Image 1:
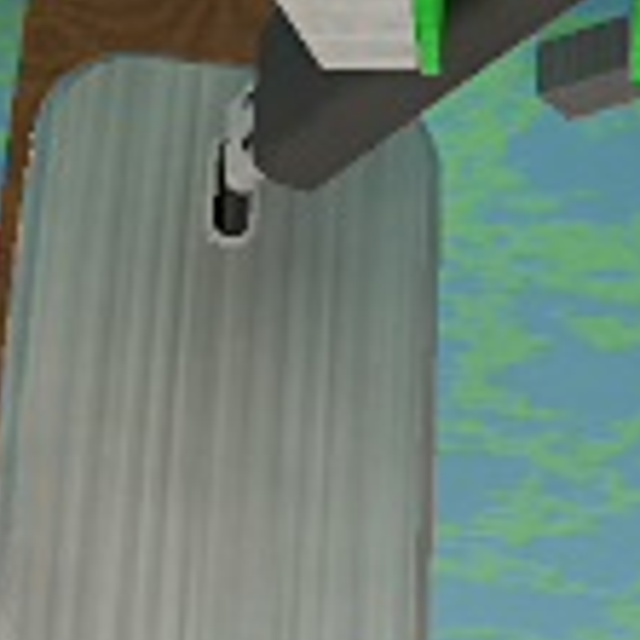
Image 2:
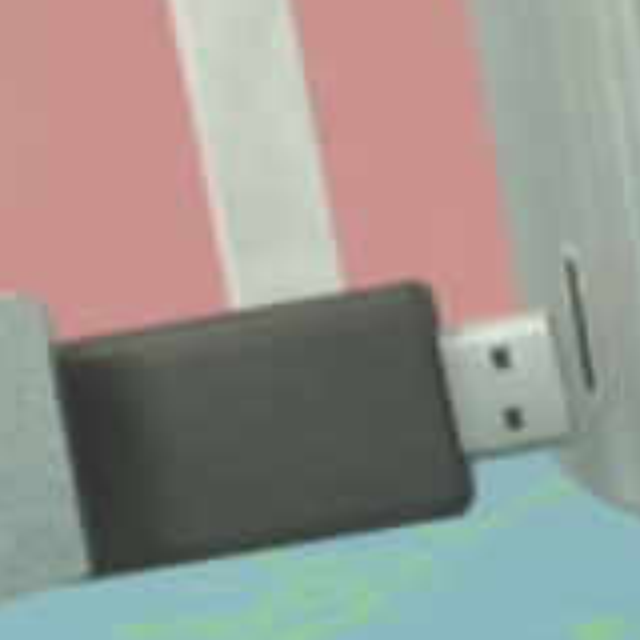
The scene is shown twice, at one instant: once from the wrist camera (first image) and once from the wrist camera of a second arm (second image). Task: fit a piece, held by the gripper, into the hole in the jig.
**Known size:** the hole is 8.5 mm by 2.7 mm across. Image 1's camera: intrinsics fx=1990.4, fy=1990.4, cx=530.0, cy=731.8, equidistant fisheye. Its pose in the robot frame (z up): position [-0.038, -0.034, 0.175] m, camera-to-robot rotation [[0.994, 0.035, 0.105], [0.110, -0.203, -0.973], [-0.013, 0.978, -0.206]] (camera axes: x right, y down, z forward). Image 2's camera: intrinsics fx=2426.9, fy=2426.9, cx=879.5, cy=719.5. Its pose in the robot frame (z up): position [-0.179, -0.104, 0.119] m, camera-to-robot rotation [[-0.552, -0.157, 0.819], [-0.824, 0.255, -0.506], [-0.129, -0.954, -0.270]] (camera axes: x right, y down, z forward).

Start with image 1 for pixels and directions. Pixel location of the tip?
[239, 145]
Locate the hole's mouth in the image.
[233, 187]
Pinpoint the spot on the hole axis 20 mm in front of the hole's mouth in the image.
[284, 55]
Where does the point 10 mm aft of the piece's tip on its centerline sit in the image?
[310, 87]
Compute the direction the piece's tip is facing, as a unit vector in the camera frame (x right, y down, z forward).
[-0.62, 0.19, 0.76]
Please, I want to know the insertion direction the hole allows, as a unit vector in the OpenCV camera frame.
[-0.30, 0.19, 0.93]
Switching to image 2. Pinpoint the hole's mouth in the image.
[581, 325]
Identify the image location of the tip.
[564, 376]
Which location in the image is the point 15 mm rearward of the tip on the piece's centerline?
[318, 419]
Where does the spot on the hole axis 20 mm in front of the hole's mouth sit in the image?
[245, 383]
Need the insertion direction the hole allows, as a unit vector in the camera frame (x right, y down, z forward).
[0.92, -0.22, 0.34]
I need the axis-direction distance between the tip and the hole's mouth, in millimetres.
2
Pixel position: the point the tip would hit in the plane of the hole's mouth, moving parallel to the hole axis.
[588, 372]
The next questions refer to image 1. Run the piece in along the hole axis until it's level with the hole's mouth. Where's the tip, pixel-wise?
[235, 154]
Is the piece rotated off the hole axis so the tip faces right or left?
Left
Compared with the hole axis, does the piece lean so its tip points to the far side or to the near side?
Near side
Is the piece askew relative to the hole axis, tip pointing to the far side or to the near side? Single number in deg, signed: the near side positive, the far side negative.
7.5
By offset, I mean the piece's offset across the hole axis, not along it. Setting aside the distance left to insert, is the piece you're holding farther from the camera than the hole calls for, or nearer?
Farther
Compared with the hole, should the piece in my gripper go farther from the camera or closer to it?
It should go closer to the camera.
